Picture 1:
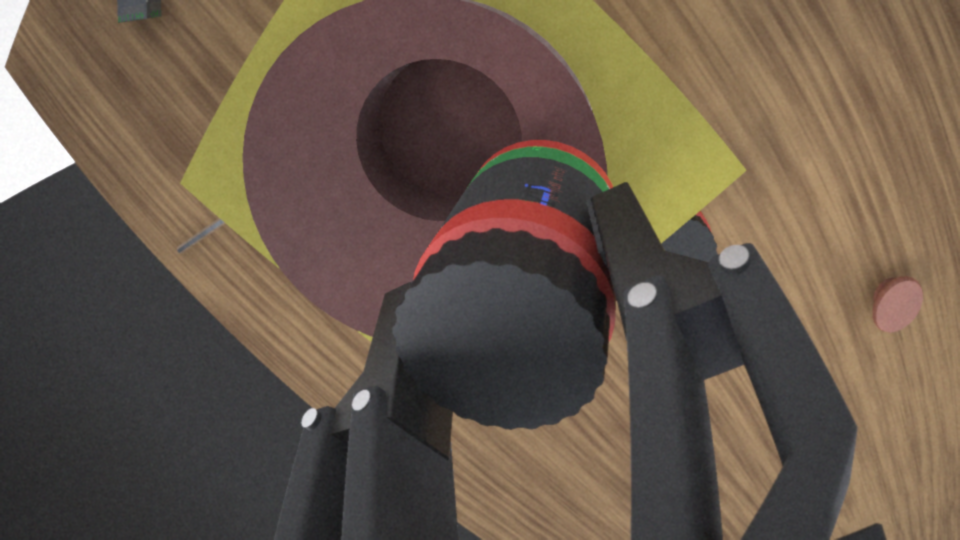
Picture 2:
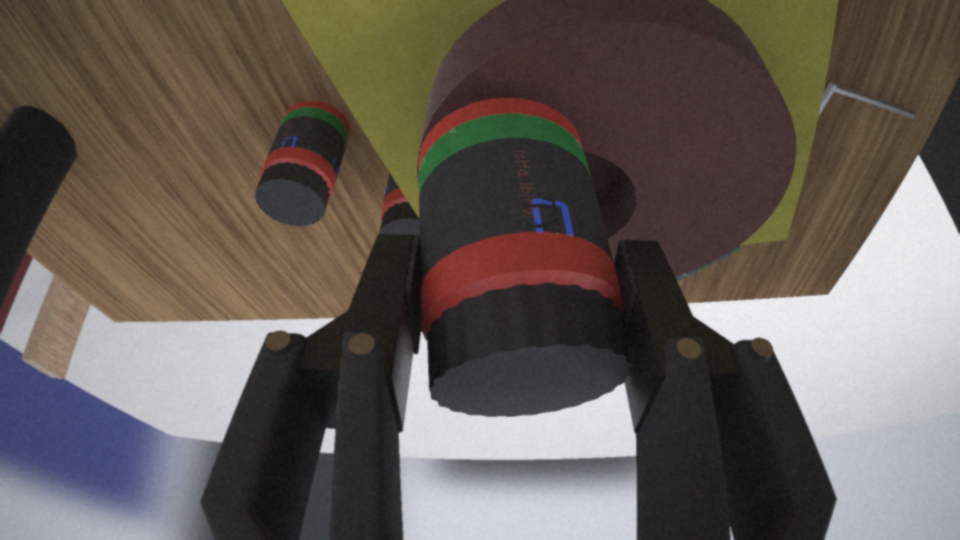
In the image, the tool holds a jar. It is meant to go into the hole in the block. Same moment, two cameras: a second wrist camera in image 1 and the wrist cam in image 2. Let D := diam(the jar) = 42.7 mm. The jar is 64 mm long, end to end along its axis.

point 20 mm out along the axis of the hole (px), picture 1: (420, 162)
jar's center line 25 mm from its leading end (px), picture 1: (529, 252)
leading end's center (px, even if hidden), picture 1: (543, 209)
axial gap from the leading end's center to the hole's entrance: 8.9 mm
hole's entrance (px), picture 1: (436, 143)
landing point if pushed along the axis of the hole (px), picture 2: (500, 133)
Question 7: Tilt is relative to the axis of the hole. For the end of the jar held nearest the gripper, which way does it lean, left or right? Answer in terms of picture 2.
right
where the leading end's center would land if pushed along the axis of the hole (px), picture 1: (544, 198)
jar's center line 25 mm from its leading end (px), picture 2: (510, 231)
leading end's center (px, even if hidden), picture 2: (500, 156)
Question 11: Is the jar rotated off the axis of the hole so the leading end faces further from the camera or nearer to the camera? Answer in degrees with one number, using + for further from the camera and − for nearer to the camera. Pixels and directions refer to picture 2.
-1
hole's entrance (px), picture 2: (558, 206)
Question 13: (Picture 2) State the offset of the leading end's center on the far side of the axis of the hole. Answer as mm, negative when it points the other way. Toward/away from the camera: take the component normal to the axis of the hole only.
-31.9
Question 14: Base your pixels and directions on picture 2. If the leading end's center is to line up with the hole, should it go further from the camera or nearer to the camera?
further
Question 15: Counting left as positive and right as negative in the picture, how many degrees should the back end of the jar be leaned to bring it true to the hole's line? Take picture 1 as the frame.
-5°
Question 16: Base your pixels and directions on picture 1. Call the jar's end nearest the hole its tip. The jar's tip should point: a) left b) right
a
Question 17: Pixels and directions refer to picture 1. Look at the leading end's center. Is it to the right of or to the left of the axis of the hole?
right
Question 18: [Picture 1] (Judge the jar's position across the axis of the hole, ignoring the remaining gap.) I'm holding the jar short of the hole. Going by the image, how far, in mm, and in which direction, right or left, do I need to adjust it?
35.8 mm, left
